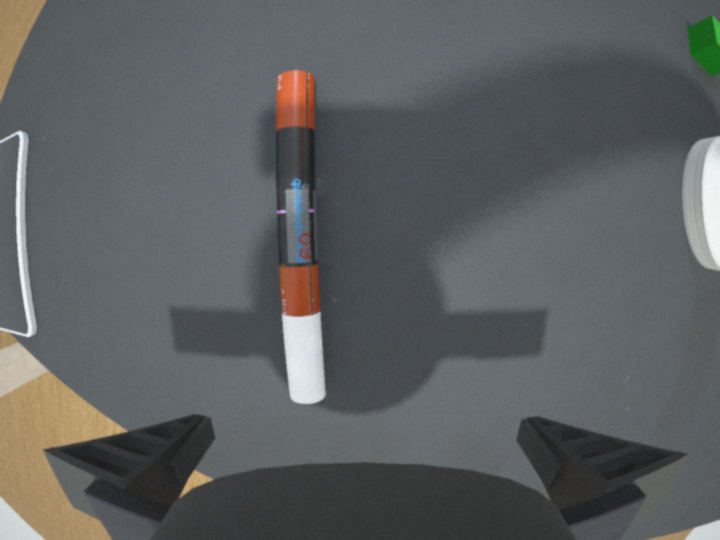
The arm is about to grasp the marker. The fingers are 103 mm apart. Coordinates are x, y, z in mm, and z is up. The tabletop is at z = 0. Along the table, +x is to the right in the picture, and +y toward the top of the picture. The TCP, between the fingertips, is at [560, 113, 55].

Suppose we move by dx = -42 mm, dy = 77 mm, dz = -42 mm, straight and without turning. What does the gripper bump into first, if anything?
Nothing

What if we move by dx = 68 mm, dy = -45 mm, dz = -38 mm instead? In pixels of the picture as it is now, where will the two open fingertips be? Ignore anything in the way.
[399, 465] and [582, 440]

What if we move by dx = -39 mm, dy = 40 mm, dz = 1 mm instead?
[103, 310] and [414, 322]
